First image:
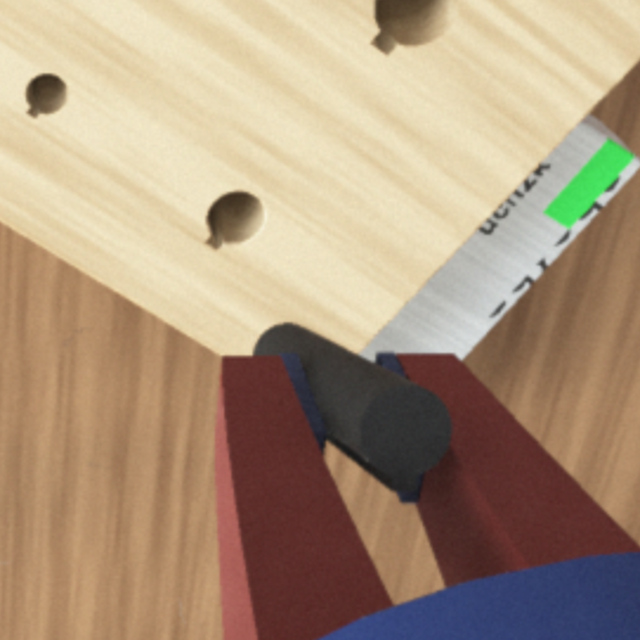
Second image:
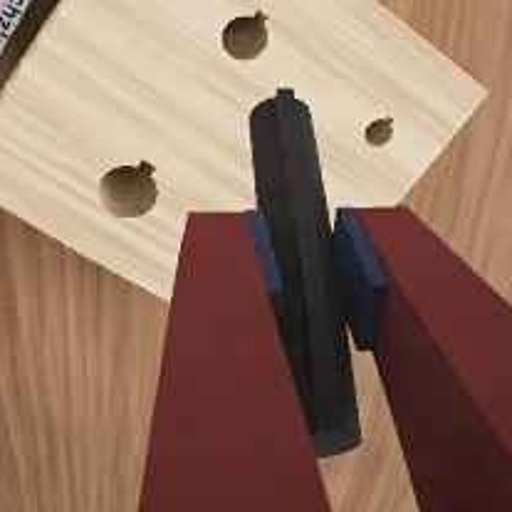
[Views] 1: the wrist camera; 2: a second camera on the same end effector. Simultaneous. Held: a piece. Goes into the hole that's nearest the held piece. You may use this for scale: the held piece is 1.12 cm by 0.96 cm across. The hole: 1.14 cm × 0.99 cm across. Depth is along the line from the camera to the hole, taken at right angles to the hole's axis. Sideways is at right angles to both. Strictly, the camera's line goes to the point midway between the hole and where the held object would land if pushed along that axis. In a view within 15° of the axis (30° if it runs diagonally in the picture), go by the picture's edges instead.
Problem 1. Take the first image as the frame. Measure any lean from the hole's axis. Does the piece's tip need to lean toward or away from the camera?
It needs to lean toward the camera.

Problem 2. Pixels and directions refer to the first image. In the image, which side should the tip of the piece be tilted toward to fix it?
Right

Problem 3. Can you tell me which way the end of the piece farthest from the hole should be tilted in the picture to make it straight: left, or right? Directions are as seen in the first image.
Left

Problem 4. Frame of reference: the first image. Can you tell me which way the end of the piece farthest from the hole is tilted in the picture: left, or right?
Right

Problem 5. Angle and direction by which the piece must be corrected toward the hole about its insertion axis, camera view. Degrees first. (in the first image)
35° clockwise

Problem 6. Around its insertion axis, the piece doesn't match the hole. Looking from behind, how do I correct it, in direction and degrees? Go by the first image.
Clockwise by 35°
